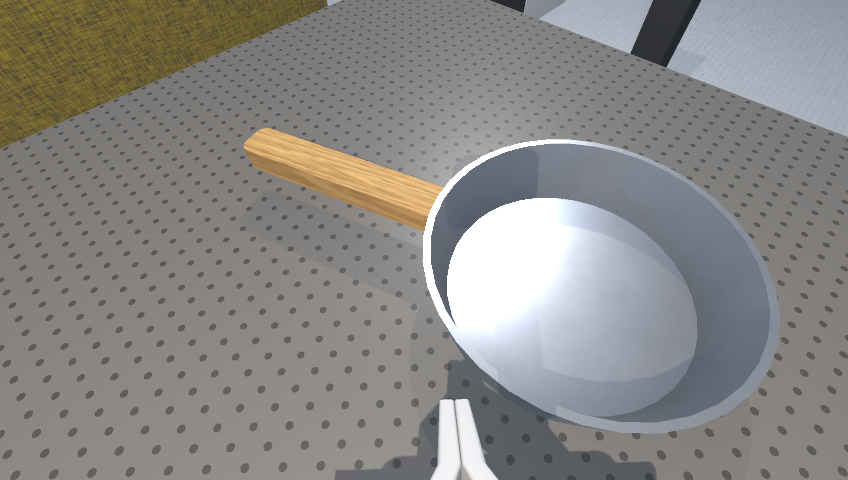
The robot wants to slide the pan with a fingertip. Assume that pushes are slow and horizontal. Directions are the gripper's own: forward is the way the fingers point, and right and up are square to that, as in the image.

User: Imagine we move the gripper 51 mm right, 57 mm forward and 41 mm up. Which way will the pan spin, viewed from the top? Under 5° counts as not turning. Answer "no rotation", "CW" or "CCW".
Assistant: no rotation
